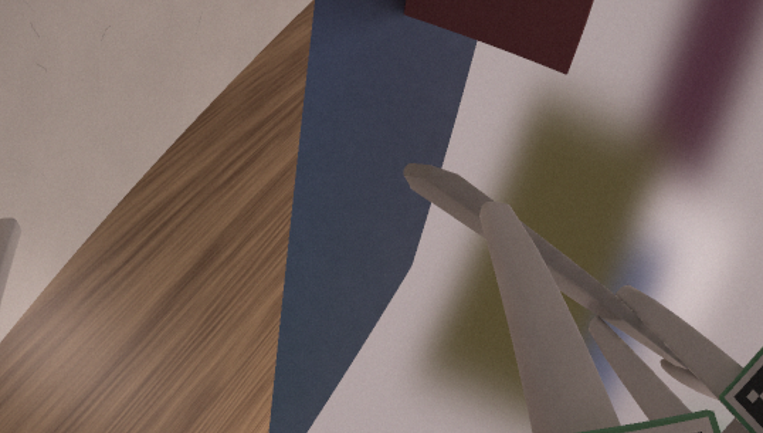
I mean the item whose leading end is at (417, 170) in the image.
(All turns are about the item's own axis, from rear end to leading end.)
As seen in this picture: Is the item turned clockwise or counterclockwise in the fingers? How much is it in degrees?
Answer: counterclockwise, 24.8 degrees
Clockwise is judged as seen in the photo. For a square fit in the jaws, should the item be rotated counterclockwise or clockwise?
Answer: clockwise
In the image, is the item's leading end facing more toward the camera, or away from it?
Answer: toward
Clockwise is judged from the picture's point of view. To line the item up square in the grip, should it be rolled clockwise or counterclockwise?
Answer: clockwise
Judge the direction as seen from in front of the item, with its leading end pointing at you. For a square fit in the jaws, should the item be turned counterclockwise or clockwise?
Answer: clockwise
